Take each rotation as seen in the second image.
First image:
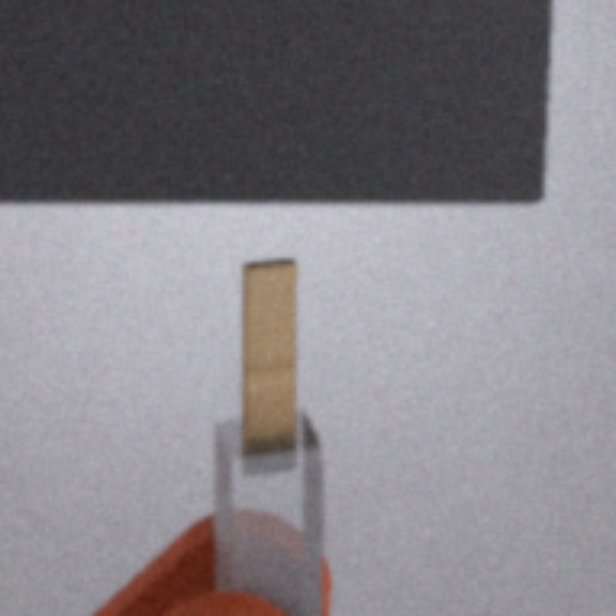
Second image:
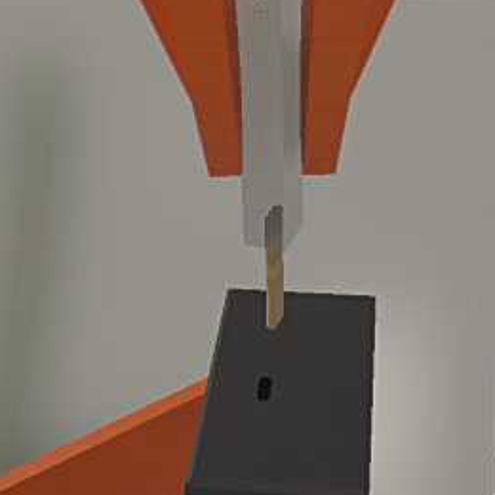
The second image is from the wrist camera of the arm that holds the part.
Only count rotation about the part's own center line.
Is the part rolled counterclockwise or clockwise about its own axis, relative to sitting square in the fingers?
clockwise
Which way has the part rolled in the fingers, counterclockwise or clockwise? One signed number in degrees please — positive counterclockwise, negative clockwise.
-21
